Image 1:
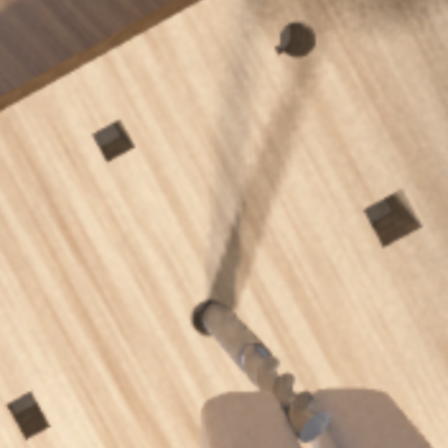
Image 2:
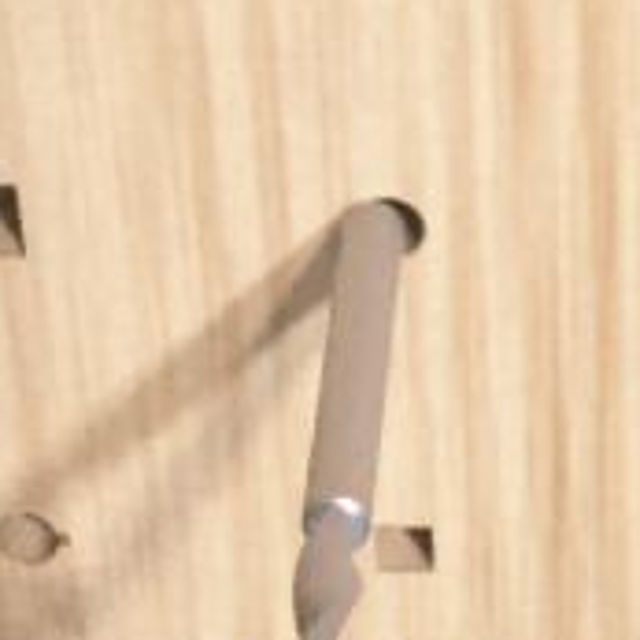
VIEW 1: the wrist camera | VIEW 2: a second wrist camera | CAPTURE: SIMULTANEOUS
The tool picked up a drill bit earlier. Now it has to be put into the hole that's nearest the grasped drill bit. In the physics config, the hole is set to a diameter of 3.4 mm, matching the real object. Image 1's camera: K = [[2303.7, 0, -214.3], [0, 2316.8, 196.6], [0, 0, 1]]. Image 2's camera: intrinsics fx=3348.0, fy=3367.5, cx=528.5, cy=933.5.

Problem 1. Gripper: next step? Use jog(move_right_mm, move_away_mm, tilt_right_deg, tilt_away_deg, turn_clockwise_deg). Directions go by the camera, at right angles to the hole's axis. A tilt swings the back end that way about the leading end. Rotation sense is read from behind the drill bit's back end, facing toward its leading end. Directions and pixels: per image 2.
jog(0.7, 0.3, -1, 0, 0)
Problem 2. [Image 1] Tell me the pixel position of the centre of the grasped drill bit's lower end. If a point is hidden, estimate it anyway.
(217, 318)
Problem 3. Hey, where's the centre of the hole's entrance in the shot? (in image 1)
(209, 317)
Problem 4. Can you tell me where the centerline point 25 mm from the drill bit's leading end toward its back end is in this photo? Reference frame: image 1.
(260, 365)
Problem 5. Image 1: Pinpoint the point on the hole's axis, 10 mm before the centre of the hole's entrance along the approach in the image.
(226, 335)
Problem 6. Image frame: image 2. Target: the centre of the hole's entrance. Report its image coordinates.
(388, 230)
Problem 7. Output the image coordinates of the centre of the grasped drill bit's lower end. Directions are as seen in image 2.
(373, 225)
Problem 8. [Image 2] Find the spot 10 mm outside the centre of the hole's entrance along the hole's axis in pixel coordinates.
(369, 356)
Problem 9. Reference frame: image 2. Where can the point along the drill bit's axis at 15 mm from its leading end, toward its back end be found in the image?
(349, 420)
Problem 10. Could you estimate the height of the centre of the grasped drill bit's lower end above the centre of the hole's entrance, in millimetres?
0.2
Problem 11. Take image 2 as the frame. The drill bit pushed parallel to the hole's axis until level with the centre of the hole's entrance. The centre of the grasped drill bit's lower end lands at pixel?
(374, 222)
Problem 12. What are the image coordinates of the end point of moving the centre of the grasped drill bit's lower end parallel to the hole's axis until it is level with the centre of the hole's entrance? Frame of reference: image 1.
(217, 317)
